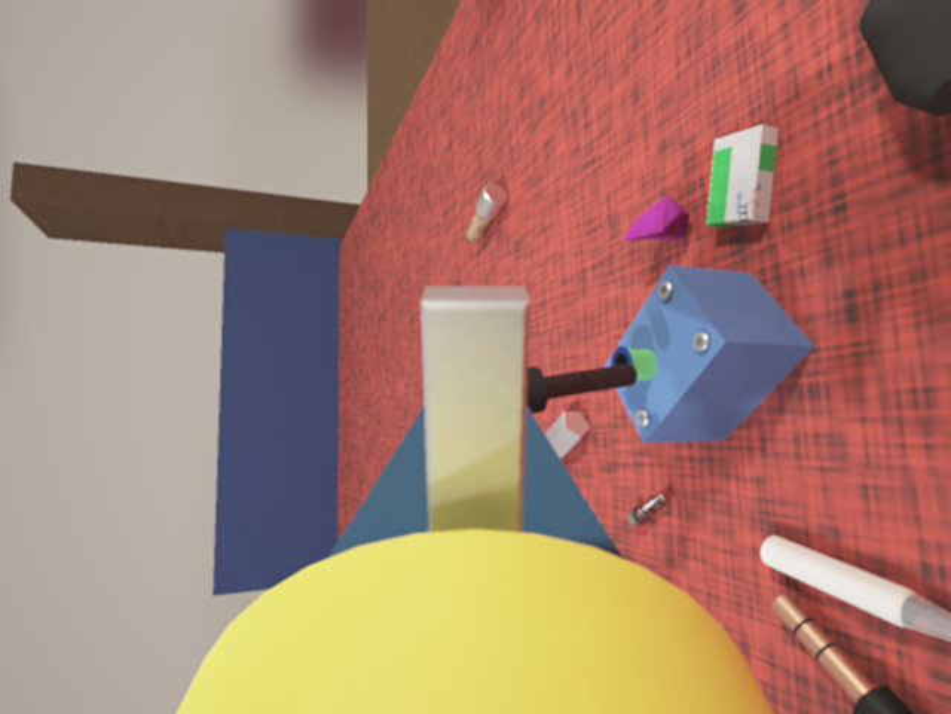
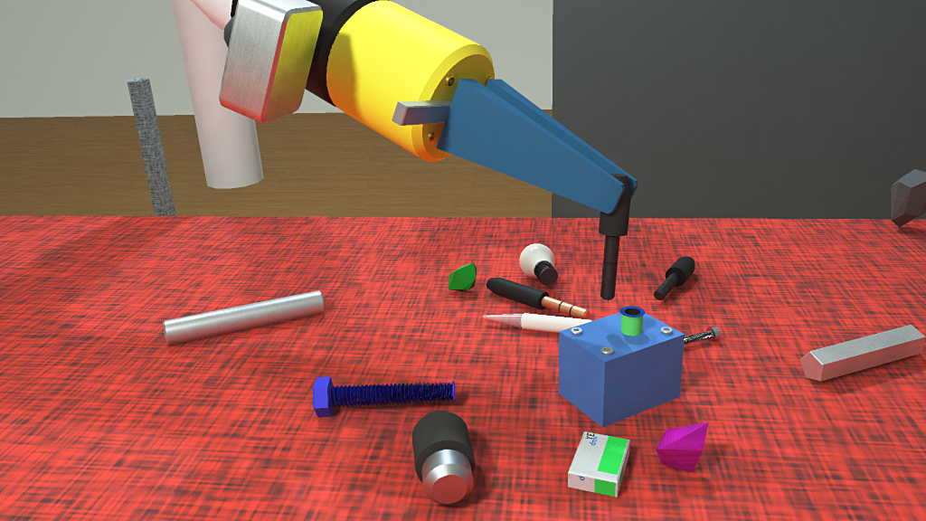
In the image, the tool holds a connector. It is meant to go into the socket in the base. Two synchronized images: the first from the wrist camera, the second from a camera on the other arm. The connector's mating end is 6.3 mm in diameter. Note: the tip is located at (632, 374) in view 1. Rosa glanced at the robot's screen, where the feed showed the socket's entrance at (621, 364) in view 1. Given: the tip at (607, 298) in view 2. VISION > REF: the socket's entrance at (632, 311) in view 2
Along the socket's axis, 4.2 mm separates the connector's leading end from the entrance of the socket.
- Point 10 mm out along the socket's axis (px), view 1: (593, 363)
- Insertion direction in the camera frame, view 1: [0.93, 0.03, 0.37]
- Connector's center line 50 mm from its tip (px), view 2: (616, 187)
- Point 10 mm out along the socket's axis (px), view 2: (633, 291)
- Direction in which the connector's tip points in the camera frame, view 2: [-0.04, 0.97, 0.25]
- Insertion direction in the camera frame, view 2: [0.04, 0.92, 0.38]
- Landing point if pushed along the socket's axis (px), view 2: (606, 307)
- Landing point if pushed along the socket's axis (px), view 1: (644, 374)
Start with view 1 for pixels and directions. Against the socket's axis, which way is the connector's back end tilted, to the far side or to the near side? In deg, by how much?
Far side, 2°
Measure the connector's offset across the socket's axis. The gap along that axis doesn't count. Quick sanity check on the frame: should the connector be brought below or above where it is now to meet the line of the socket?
Above
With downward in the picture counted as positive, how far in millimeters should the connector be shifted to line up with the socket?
-2.8 mm
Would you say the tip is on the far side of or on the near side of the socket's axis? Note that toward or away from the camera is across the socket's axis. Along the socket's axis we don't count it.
Near side
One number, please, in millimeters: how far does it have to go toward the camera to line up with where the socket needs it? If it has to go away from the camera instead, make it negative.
-11.4 mm
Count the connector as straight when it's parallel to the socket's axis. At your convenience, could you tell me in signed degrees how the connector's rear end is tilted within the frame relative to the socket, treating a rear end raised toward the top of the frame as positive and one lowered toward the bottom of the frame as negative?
-9°
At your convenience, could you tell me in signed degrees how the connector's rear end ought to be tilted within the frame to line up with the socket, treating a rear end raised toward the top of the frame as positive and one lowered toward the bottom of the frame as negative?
+9°
